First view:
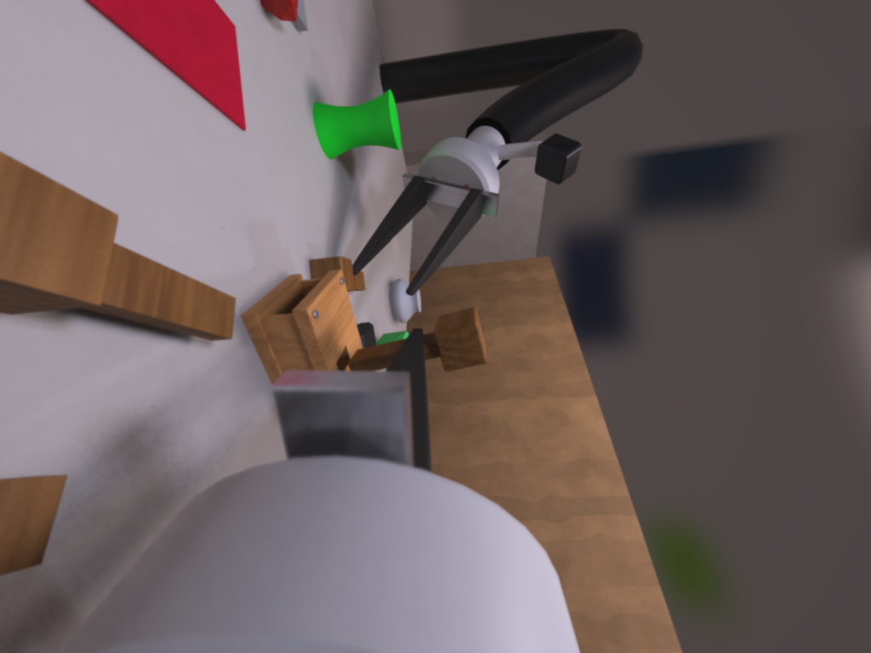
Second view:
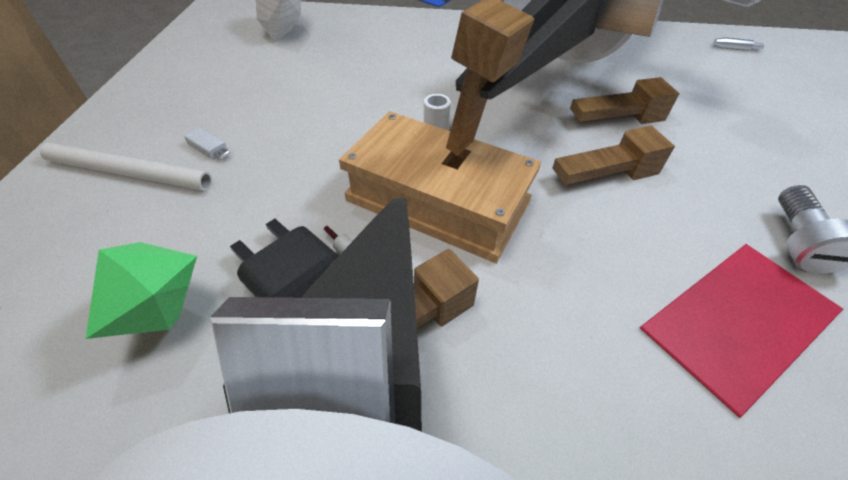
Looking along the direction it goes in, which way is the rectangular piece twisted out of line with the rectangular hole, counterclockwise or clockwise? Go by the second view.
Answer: It's twisted 8° clockwise out of line.

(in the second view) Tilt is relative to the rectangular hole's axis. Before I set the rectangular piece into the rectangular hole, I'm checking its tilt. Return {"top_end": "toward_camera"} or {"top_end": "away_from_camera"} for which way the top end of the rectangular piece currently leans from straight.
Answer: {"top_end": "toward_camera"}

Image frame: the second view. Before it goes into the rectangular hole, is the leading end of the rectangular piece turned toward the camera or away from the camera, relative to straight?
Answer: away

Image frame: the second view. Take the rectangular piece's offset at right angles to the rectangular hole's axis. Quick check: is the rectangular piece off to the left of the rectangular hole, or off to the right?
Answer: It's off to the right.

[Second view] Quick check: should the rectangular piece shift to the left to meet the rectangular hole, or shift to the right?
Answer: It should shift to the left.

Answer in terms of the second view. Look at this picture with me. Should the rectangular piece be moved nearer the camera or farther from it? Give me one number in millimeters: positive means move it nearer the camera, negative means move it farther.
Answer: +2 mm

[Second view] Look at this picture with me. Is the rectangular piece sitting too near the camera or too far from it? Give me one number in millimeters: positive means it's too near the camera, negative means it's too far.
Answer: -2 mm

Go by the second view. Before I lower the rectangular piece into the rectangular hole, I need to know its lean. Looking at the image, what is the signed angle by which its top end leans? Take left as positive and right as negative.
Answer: -9°
